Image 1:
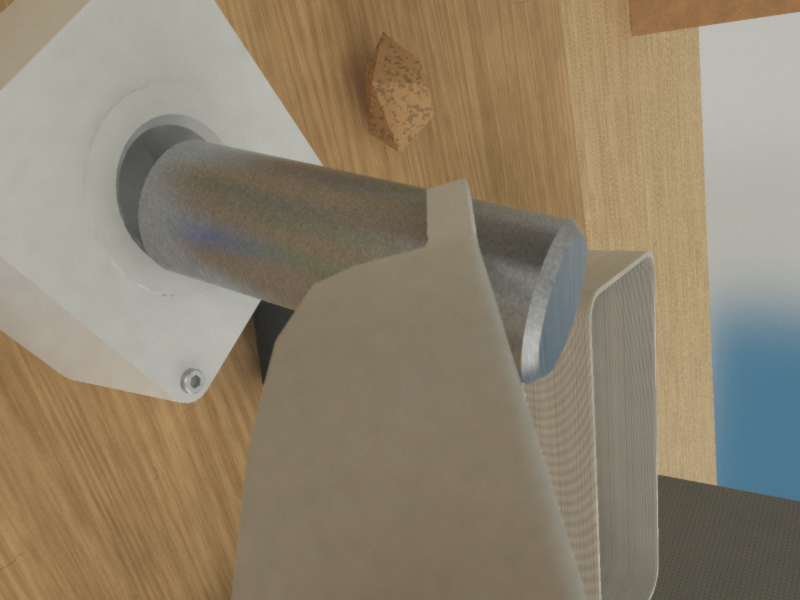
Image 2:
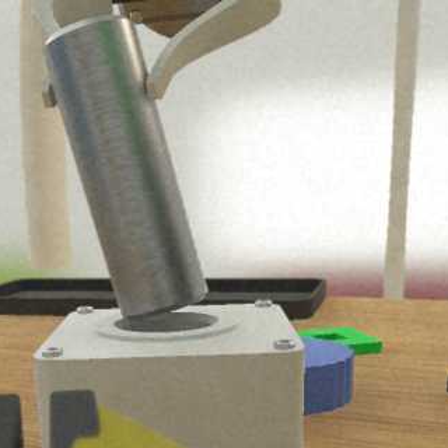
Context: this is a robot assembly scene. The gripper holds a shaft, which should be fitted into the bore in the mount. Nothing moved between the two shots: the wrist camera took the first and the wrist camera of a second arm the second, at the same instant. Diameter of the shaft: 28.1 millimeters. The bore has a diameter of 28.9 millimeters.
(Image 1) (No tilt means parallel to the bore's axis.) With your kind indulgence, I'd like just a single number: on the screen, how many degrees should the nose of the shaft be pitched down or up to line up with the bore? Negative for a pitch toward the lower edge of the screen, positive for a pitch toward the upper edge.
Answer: -13°

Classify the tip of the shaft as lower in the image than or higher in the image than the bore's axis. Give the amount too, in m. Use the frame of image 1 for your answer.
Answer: 0.0028 m lower

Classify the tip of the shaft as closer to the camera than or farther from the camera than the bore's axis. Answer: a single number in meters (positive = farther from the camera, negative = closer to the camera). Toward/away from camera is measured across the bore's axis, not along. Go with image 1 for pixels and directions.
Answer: -0.0030

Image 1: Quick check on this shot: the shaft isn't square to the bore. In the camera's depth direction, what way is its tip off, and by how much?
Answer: Toward the camera, 7°

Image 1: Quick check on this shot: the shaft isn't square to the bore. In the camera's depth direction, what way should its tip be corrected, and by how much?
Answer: Away from the camera, 7°
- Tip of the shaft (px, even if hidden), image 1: (182, 205)
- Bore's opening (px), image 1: (183, 192)
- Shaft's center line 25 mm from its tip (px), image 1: (278, 230)
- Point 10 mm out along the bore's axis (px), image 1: (215, 190)
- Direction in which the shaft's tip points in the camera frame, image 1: [-0.88, -0.25, 0.41]
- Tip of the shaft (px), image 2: (166, 309)
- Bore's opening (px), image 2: (166, 321)
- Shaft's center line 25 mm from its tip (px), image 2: (143, 230)
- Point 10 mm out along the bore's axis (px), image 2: (164, 289)
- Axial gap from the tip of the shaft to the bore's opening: 0.0032 m
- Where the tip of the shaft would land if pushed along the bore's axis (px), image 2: (166, 319)
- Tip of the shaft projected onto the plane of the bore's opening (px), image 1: (173, 205)

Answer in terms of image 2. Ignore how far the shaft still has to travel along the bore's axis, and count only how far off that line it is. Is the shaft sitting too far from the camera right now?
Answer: Yes

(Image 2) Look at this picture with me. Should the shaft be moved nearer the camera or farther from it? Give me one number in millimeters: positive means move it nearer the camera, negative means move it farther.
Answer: +4.1 mm
